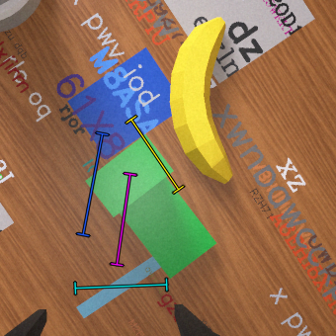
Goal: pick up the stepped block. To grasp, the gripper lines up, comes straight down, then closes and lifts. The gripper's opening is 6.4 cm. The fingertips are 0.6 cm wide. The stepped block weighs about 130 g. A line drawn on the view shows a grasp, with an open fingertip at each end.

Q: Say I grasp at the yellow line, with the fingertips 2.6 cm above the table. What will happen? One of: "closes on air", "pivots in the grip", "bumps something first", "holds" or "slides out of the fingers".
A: holds
